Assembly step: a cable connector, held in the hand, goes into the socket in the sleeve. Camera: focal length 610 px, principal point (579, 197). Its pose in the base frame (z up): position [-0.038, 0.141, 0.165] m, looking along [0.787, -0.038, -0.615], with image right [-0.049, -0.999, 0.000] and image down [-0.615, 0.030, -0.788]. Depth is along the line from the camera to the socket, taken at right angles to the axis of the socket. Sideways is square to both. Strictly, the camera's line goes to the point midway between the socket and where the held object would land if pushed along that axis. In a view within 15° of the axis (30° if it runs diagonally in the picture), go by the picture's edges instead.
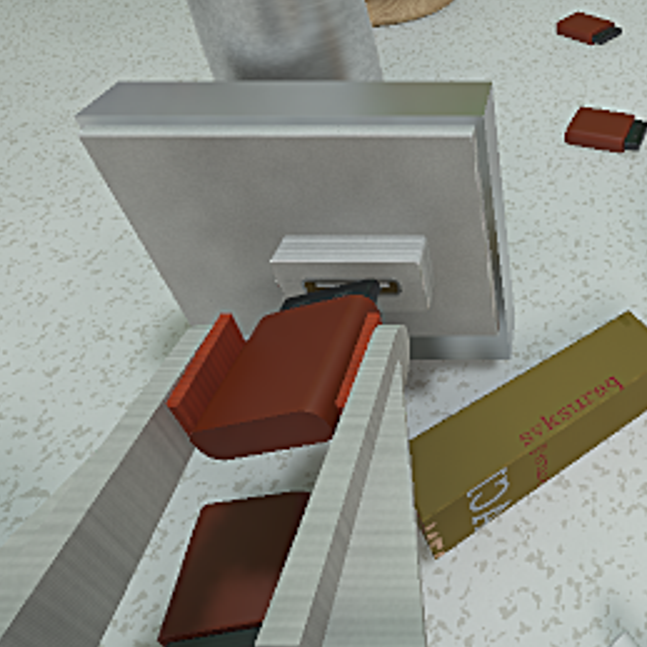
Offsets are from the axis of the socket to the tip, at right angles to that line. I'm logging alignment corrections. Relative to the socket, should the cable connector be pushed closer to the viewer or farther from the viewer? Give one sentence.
It should be pushed farther from the viewer.
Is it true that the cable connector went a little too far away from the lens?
No
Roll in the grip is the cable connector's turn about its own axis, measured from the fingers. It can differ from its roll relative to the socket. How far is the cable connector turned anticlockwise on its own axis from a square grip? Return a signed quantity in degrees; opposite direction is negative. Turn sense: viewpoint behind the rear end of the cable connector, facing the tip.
18
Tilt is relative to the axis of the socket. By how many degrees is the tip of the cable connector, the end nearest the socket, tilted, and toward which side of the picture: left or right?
3° to the right
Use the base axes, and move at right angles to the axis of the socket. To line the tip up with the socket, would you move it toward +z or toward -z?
-z
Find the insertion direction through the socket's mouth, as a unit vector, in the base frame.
[1.00, -0.05, 0.00]
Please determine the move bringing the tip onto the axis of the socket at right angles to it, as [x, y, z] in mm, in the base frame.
[0.2, 3.4, -13.6]
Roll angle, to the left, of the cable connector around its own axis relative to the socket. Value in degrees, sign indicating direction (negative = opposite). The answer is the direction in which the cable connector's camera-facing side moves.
18
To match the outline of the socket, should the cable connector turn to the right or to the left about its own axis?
right
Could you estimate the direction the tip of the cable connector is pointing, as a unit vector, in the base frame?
[1.00, -0.07, -0.06]
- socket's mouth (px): (351, 287)
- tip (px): (333, 294)
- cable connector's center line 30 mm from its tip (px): (276, 406)
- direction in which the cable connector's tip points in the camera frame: [0.02, -0.57, 0.82]
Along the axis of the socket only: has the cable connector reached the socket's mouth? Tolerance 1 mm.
no
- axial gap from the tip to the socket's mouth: 0.0151 m
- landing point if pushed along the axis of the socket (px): (352, 248)
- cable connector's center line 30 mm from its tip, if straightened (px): (282, 412)
